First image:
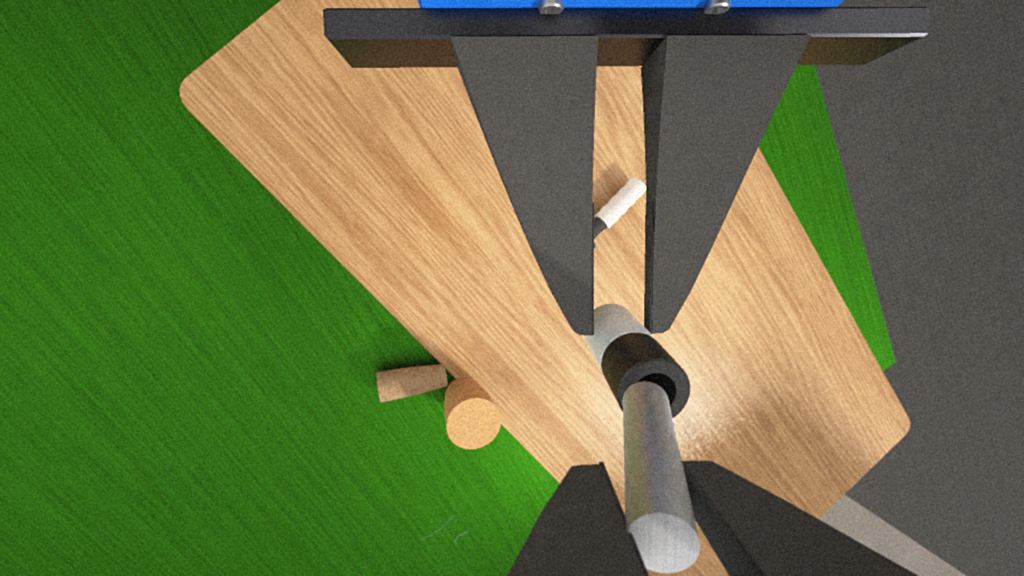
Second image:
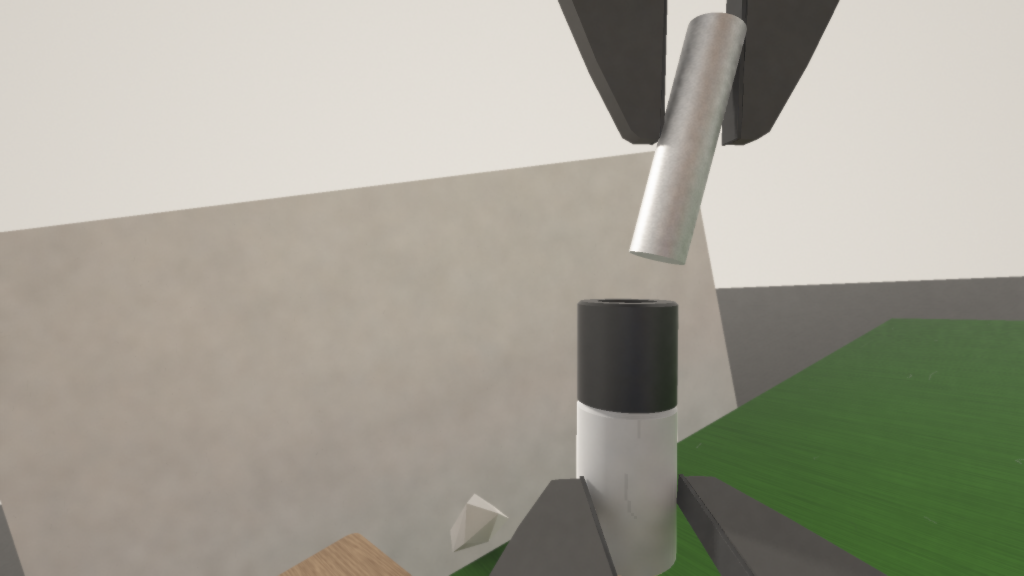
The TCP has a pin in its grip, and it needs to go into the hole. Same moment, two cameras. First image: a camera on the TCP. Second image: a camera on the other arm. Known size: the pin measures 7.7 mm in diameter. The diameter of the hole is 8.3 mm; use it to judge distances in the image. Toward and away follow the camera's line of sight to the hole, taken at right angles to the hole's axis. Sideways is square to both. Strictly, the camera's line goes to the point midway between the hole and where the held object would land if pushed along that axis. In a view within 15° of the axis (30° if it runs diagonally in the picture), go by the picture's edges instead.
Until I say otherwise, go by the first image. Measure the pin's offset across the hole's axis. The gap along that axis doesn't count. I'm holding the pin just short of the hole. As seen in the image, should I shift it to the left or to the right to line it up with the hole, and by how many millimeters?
To the right, 2.2 mm
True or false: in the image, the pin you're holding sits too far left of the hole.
True
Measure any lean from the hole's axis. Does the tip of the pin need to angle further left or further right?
Further left
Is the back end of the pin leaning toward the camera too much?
Yes
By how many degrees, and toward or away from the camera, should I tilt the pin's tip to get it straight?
8 degrees, toward the camera.
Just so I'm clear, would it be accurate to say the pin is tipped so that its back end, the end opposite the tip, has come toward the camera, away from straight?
Yes
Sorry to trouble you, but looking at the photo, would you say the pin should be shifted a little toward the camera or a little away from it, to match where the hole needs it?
away
